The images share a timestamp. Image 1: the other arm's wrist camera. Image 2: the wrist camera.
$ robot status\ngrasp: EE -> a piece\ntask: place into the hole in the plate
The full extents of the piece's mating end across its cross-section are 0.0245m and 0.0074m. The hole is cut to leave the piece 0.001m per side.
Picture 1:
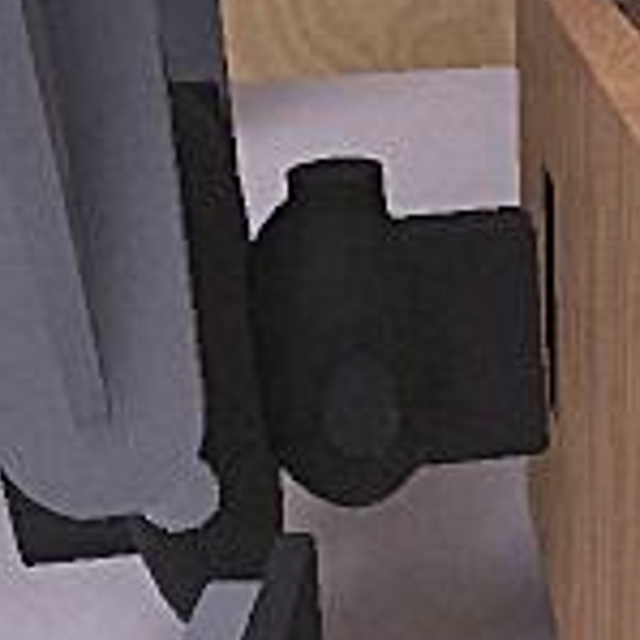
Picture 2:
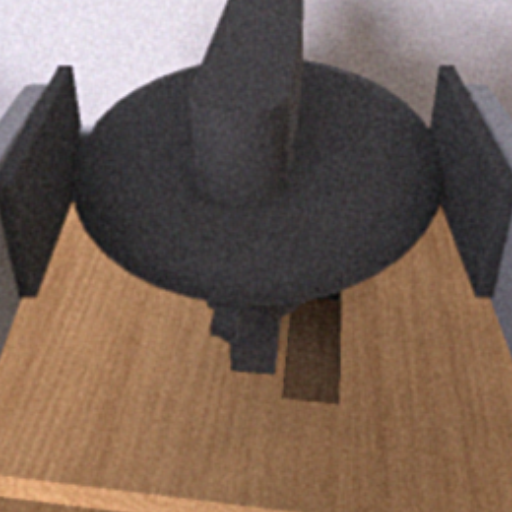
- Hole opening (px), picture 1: (550, 295)
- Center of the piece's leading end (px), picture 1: (538, 330)
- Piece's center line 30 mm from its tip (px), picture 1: (248, 359)
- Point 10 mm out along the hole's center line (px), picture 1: (458, 299)
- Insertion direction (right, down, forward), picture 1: [0.99, -0.07, 0.09]
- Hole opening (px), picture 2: (314, 334)
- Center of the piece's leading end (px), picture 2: (261, 318)
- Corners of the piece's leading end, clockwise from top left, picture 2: (250, 270), (286, 272), (274, 375), (232, 371)
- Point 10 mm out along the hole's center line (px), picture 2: (316, 296)
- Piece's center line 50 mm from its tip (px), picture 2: (255, 74)
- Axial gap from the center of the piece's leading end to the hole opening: 2.3 mm
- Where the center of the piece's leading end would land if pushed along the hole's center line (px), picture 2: (261, 326)
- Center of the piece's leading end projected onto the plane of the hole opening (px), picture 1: (560, 329)

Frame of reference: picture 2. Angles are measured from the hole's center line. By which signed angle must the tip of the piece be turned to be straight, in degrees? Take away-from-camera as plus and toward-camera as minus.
+3°

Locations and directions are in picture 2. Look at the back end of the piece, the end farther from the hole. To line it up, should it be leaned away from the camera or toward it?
Toward it

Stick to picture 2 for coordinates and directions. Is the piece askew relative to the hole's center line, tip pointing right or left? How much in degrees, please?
Right, 1°

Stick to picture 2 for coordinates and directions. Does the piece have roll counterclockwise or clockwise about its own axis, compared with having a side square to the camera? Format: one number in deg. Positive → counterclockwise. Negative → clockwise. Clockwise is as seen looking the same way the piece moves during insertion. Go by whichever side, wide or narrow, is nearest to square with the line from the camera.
-8

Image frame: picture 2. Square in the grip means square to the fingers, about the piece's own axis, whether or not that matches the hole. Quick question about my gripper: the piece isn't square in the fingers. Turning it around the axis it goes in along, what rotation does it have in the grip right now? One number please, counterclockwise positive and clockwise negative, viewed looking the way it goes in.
-7°

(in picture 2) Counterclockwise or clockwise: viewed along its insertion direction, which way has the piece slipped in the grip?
It has slipped clockwise in the grip.

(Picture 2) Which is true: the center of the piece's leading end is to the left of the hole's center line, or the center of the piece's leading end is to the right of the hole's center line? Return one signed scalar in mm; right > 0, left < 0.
-9.6

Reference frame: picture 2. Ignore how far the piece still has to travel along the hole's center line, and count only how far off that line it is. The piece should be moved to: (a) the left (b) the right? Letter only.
b
